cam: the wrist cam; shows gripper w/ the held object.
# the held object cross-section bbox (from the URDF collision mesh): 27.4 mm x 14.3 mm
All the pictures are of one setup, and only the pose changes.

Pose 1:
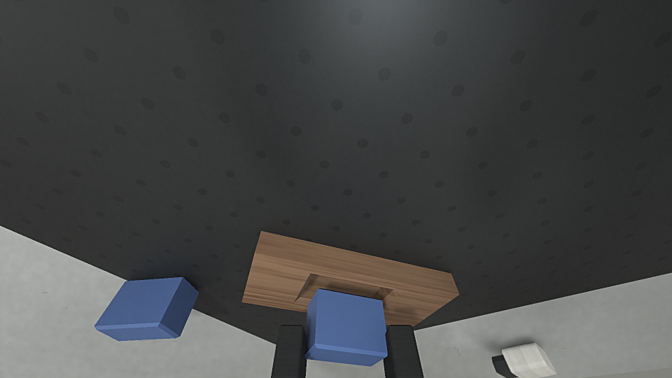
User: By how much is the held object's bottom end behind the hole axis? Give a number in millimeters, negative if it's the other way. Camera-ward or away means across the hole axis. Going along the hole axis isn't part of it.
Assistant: 2.1

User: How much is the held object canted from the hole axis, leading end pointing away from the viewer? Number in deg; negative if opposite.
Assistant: 0.0

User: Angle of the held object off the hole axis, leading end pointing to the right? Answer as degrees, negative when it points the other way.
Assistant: 0.1

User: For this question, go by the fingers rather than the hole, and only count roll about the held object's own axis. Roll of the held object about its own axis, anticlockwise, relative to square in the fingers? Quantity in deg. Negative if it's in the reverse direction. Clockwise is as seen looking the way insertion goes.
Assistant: -20.3

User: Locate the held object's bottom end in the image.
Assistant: (344, 300)

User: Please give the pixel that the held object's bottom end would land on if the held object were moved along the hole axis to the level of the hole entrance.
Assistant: (344, 299)

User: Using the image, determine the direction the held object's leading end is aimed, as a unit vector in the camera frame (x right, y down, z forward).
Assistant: [0.00, -0.65, 0.76]

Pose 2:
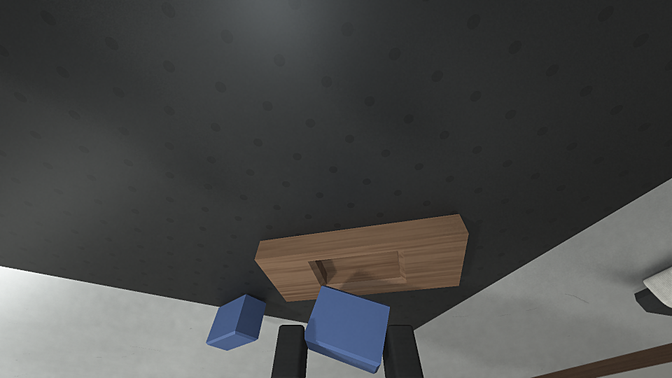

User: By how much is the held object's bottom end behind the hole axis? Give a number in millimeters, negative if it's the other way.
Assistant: 5.4

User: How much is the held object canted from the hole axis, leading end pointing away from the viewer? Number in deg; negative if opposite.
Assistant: -2.7

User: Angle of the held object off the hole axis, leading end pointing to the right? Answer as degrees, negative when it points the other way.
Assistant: 17.3

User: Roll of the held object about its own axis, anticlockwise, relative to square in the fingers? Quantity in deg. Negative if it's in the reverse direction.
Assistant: 1.3

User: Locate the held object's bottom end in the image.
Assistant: (354, 300)

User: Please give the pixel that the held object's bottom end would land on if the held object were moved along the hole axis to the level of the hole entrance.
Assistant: (353, 279)

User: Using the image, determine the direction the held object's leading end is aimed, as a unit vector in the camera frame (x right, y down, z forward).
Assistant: [0.31, -0.67, 0.68]

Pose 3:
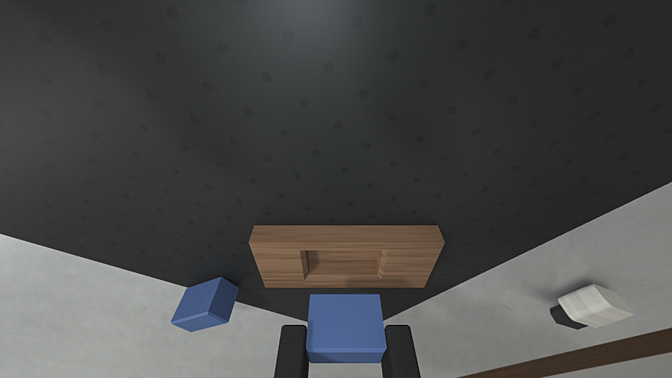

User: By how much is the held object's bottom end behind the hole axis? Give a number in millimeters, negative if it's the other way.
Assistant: 0.0

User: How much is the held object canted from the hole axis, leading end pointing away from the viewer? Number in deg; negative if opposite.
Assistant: 0.0

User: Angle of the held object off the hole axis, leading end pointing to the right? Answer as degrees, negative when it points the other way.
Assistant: 0.0

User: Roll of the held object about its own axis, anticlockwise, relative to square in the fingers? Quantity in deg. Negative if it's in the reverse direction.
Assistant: 0.0

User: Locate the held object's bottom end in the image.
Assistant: (344, 300)

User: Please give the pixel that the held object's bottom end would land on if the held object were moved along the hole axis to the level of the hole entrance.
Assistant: (343, 266)

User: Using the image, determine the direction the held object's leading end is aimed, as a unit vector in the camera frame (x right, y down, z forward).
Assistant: [0.00, -0.65, 0.76]

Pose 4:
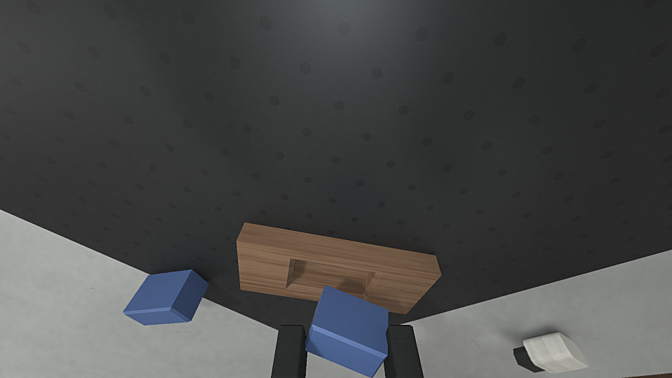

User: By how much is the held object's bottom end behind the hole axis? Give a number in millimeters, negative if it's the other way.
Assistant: 5.4

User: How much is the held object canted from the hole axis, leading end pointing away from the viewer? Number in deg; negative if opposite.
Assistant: 16.8

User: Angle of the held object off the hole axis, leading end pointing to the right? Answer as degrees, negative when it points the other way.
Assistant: 8.9

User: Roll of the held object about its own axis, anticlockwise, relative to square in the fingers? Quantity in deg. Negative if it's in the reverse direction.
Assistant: -17.1

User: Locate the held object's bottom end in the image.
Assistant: (351, 306)

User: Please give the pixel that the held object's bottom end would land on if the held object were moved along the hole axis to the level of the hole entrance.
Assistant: (351, 289)

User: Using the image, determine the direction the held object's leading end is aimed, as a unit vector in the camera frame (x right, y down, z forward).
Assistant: [0.20, -0.38, 0.90]

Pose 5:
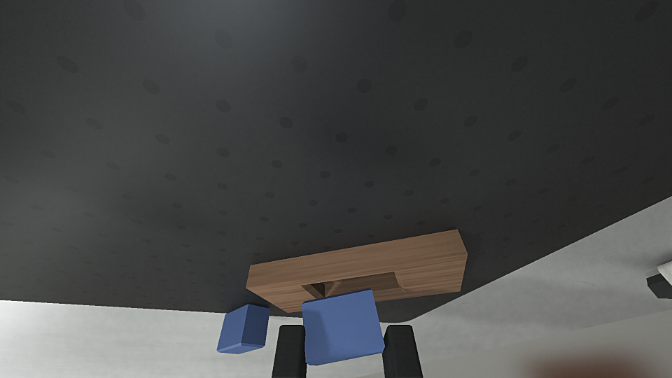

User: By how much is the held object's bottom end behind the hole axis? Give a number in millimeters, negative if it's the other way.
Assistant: 0.8

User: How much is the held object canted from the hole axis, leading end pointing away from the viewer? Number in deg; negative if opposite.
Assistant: -4.3

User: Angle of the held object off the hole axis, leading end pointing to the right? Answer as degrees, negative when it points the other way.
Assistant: -6.9

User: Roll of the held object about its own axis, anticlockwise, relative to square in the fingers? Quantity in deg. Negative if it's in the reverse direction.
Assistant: 8.7

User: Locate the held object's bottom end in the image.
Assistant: (338, 298)

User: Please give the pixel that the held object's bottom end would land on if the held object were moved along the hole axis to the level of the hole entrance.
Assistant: (338, 290)

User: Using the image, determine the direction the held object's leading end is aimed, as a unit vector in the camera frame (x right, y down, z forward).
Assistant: [-0.15, -0.79, 0.60]

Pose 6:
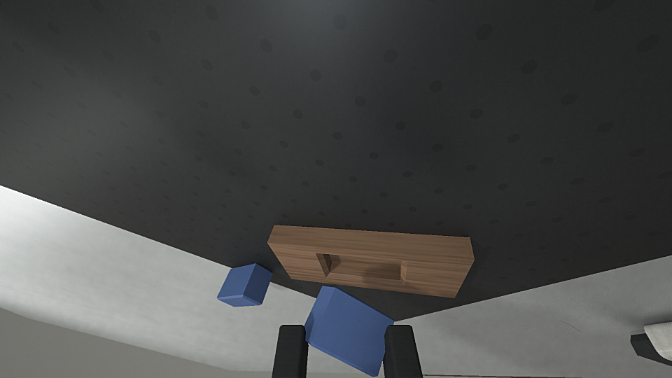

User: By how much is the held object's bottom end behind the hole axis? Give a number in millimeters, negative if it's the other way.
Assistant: -4.2

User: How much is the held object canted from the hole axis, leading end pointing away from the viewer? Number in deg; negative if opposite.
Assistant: -11.1

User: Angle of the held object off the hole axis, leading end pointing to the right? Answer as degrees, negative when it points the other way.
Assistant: 15.2

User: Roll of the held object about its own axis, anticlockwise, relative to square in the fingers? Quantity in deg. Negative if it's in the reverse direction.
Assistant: -24.7

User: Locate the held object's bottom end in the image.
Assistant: (358, 300)

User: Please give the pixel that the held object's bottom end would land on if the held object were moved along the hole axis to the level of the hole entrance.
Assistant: (361, 266)

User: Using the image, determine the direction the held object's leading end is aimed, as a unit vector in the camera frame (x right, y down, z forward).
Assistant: [0.42, -0.79, 0.45]

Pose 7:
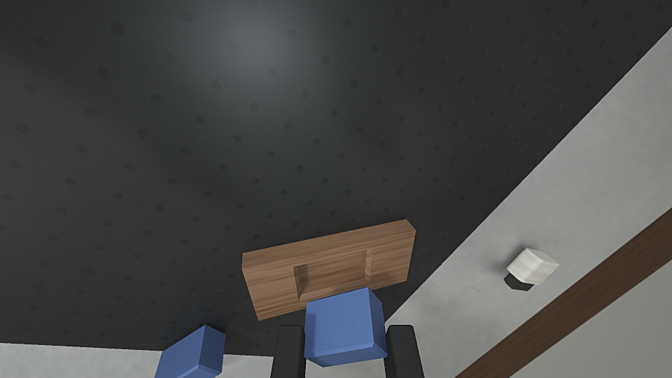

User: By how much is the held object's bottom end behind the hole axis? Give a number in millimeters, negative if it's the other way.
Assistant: -6.5

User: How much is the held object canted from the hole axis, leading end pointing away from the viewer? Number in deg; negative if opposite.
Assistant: -6.2

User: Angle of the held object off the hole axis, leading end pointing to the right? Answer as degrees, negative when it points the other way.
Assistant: 17.4

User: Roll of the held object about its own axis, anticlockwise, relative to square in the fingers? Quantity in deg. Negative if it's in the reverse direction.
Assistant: 27.7

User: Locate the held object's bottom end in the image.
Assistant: (344, 300)

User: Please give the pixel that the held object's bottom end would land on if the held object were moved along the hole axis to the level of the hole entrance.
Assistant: (332, 266)

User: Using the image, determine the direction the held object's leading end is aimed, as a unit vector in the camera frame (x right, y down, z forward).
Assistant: [0.00, -0.65, 0.76]
